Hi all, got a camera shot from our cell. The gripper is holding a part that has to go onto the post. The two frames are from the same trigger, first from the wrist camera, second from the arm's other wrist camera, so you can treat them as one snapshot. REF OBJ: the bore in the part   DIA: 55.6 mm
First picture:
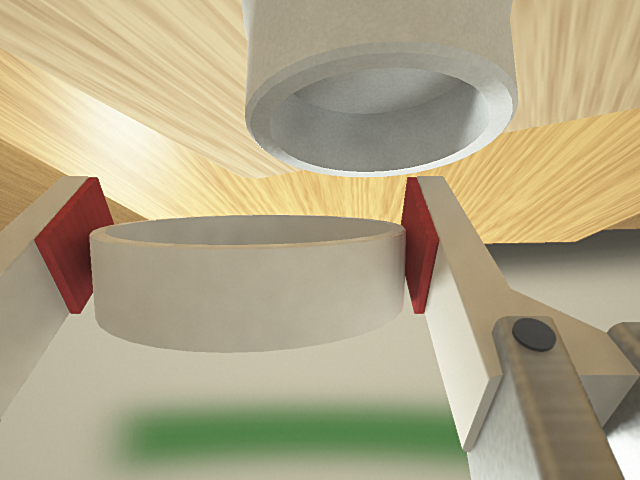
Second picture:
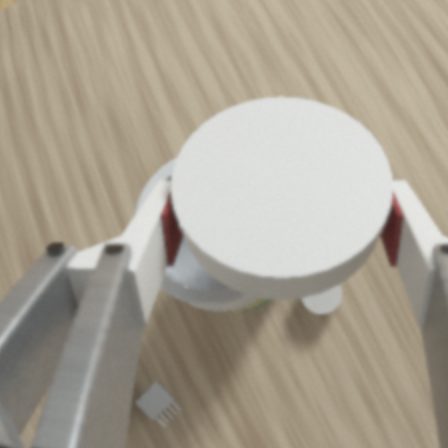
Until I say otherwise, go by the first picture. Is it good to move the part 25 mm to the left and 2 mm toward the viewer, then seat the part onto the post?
No. That move goes the wrong way. Swing the part's rear end 20° toward the viewer, pivoting on its leading end. Move the part 25 mm to the right and 2 mm toward the viewer. Then slide it straight on.
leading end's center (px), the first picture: (255, 225)
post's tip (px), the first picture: (376, 132)
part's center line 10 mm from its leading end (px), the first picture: (256, 273)
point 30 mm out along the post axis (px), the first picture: (380, 274)
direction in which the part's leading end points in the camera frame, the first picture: [0.00, -0.99, -0.13]
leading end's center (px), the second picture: (282, 205)
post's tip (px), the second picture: (208, 224)
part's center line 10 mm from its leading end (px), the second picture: (282, 185)
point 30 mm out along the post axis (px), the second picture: (191, 204)
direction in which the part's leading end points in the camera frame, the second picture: [0.00, 0.54, 0.84]
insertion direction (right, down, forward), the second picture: [0.00, 0.21, 0.98]
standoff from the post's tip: 20 mm
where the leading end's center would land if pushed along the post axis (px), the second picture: (281, 218)
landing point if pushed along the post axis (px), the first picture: (258, 137)
